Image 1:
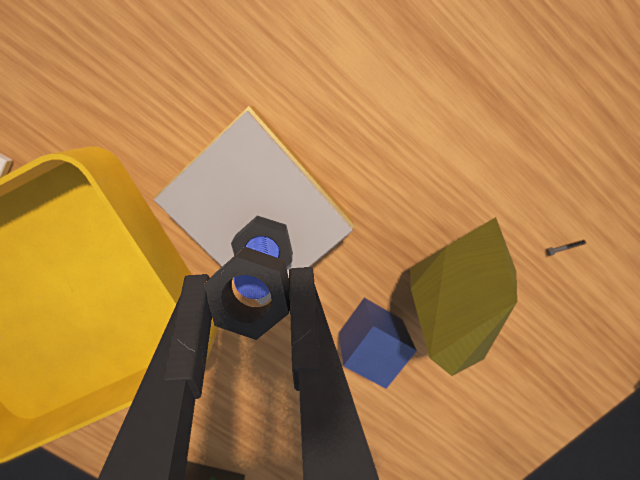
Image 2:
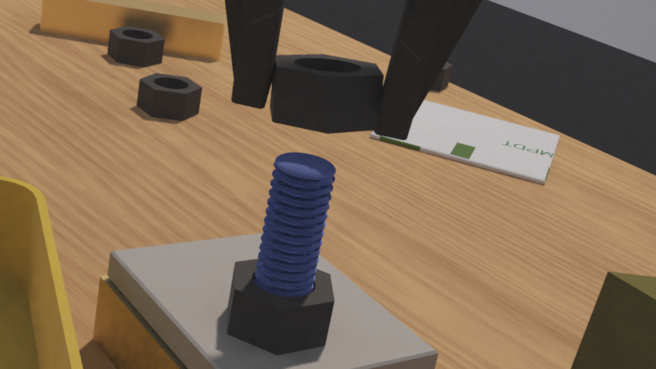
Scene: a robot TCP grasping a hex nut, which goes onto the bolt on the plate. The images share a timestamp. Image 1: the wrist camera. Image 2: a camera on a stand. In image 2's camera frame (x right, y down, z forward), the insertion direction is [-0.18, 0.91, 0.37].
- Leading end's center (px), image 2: (322, 119)
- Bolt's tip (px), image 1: (253, 281)
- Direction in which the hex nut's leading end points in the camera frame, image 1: [0.06, -0.23, 0.97]
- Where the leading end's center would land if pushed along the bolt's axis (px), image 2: (314, 160)
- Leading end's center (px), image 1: (254, 285)
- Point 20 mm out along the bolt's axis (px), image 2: (320, 87)

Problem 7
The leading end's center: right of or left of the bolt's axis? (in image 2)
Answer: Right

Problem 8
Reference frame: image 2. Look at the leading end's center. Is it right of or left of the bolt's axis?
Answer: Right
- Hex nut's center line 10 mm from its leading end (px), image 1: (248, 295)
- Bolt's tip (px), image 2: (305, 163)

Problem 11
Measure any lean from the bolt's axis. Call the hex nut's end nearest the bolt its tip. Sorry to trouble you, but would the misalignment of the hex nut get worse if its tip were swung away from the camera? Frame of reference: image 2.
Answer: No

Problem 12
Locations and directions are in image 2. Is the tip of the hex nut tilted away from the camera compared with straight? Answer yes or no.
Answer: no

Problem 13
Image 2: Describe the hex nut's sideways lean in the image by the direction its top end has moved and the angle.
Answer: Left, 5°

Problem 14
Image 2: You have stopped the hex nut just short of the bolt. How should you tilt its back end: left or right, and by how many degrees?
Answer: Right, 5°
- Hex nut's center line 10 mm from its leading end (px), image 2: (326, 79)
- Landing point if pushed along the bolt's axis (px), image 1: (257, 273)

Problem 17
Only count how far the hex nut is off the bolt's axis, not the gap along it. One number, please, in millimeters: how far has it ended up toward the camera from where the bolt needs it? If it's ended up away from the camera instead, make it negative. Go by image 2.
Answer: -3.1 mm

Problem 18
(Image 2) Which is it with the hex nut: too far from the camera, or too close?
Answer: Too far from the camera, 3.1 mm.
